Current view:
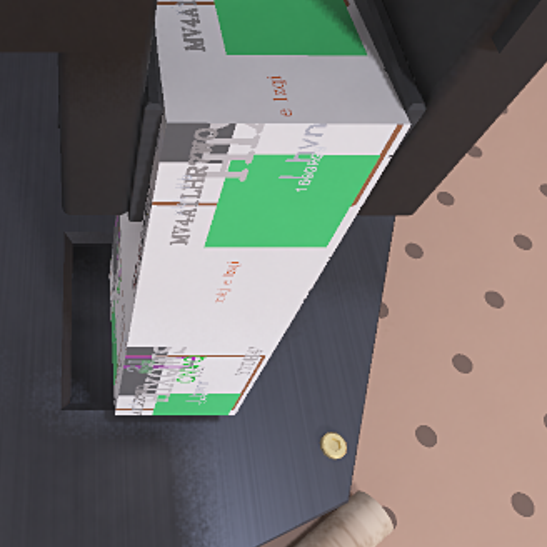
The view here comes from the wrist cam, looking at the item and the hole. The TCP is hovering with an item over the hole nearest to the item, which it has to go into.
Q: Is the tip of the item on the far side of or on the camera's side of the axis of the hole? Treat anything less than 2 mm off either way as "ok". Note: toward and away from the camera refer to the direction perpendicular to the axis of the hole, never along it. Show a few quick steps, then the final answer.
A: Tip at (167, 340), hole at (139, 314)
Gap along the axis ≈ 10.2 mm
Pushed straight in, it lands at (161, 356)
Its miss has a component of 33.0 px towards the camera
Scale that way ≈ 4.31 px/mm
Offset = 33.0 / 4.31 = 7.7 mm
Answer: Camera's side
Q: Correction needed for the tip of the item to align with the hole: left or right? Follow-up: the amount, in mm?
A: 7.3 mm left
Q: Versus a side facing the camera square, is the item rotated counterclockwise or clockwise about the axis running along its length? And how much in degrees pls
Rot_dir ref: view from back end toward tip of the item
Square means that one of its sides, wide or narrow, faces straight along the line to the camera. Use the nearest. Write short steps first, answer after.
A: Across its tip, its midline runs from (112, 340) to (222, 340)
Square to the camera, that would run from (114, 322) to (222, 358)
So it's rolled about 20° counterclockwise
Answer: 20° counterclockwise
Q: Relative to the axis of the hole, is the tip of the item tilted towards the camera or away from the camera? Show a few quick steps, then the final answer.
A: Tip at (167, 340)
50 mm back along its center line: (210, 191)
If it were straight, that would be at (211, 217)
The difference has a component of 26.2 px away from the camera
At about 5.92 px/mm, that's 26.2 / 5.92 = 4.4 mm
Its back end leans asin(4.4 / 50) = 5° that way, so its tip points towards the camera
Answer: Towards
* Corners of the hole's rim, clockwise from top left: (72, 239), (198, 240), (216, 401), (70, 400)
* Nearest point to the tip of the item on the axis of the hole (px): (143, 296)
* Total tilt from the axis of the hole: 5°
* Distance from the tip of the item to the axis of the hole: 10.6 mm
